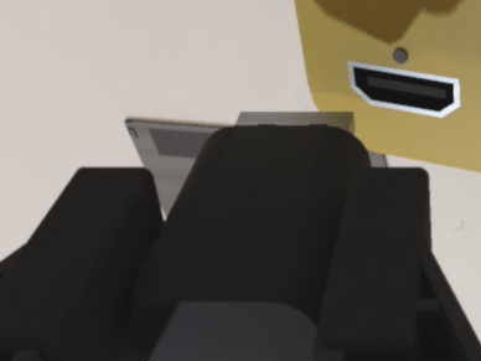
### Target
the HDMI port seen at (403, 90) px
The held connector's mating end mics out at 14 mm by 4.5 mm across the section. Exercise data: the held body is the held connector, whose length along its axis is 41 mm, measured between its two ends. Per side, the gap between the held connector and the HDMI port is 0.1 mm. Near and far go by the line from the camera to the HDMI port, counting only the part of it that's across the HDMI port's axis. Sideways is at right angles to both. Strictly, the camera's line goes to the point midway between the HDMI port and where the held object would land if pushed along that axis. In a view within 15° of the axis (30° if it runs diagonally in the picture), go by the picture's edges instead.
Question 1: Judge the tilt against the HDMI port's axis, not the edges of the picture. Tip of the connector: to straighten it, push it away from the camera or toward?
Toward

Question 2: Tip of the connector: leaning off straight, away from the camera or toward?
Away

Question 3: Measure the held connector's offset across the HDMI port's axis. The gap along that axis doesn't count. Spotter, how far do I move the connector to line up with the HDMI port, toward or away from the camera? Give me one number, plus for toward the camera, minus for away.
+5.5 mm

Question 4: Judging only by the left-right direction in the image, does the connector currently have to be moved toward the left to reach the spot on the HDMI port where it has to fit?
No

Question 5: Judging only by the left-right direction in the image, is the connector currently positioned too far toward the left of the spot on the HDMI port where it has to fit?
Yes

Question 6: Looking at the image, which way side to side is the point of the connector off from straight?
Left

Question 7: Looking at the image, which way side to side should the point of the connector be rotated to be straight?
Right
